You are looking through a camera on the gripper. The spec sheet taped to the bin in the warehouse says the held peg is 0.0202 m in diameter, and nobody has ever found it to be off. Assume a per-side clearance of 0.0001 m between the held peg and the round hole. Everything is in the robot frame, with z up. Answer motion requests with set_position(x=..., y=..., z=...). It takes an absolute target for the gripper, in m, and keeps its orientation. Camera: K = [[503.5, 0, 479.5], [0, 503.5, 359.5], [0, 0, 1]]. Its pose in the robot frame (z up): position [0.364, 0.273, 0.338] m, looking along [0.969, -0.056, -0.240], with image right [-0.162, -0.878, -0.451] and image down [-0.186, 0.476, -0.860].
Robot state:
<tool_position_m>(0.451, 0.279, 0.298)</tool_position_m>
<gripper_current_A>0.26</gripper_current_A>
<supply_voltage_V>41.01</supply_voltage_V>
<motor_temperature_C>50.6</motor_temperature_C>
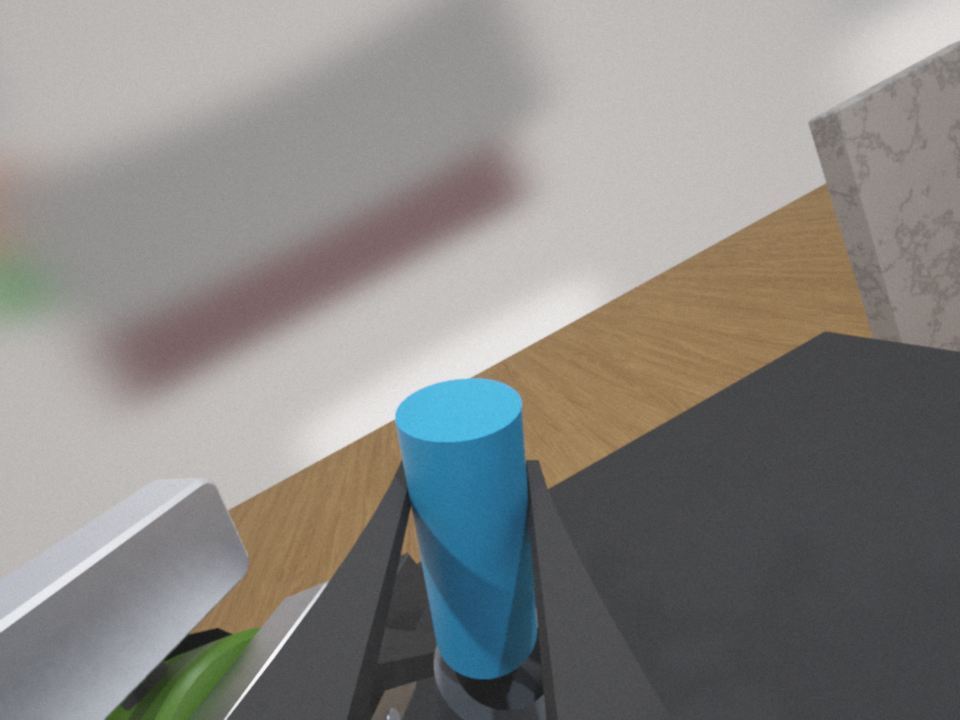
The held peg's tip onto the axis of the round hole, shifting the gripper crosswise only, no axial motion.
set_position(x=0.449, y=0.276, z=0.296)
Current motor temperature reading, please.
50.6 C
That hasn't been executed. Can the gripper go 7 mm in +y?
set_position(x=0.451, y=0.286, z=0.298)
